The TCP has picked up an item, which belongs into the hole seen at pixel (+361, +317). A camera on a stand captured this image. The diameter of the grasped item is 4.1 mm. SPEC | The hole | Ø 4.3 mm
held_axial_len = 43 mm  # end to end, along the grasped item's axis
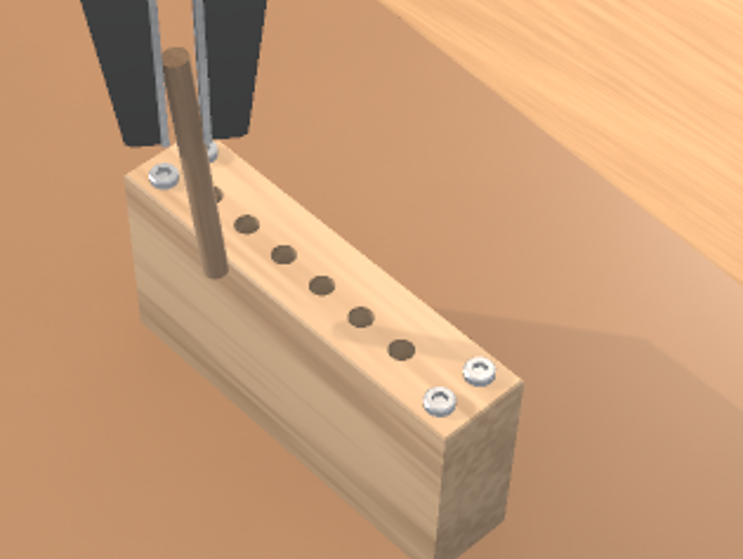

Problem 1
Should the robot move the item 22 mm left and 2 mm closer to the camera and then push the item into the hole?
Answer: Not yet. That move goes the wrong way. Swing the item's back end 5° right, pivoting on its leading end. Shift the item 22 mm right and 2 mm closer to the camera. Then slide it straight in.
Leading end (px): (216, 269)
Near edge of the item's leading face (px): (215, 279)
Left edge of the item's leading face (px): (203, 270)
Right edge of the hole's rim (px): (374, 317)
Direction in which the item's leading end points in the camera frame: [0.09, 0.57, 0.81]
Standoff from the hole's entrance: 9 mm
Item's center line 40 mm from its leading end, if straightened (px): (203, 70)
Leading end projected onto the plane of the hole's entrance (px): (218, 309)
